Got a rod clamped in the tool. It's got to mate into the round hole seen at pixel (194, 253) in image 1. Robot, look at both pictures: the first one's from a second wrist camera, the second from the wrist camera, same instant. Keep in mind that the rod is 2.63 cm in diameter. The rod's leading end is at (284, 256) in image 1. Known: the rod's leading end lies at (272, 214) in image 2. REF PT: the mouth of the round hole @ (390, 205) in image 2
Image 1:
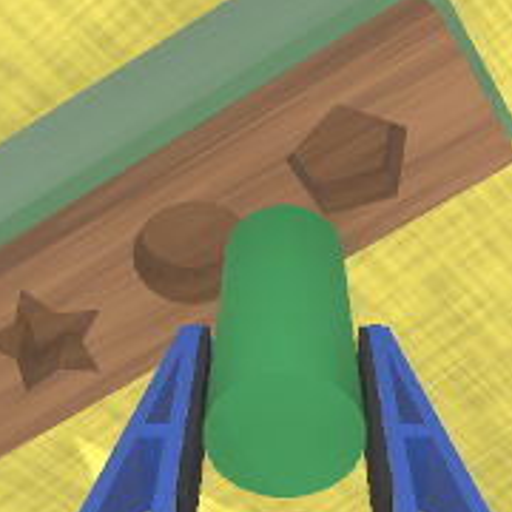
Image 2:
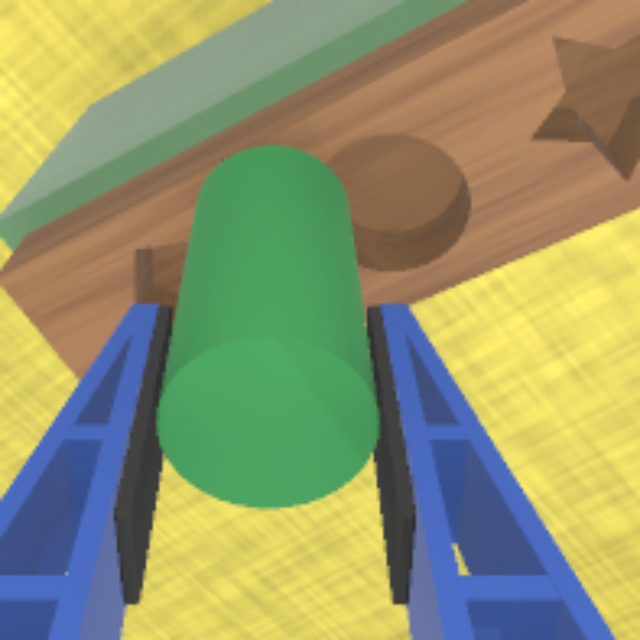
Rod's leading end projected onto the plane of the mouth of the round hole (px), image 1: (282, 246)
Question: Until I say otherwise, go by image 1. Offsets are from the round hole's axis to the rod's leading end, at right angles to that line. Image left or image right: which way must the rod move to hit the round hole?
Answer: Image left
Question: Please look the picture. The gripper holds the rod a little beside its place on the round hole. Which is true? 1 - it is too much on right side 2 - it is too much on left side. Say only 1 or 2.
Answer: 1
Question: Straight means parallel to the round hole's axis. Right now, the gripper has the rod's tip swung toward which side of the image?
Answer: Right
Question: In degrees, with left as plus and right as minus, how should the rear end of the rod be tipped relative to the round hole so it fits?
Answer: -6°
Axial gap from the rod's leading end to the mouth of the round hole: 4 mm
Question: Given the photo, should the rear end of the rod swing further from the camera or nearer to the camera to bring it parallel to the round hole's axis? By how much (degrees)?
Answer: 1 degree further
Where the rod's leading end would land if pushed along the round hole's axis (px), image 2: (275, 202)
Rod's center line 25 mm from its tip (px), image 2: (270, 299)
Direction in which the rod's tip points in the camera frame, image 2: [0.00, -0.42, 0.91]
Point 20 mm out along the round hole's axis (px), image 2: (391, 267)
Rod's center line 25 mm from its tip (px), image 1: (284, 330)
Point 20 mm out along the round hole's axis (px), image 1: (193, 310)
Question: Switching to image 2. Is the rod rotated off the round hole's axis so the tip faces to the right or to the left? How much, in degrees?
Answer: 6 degrees left
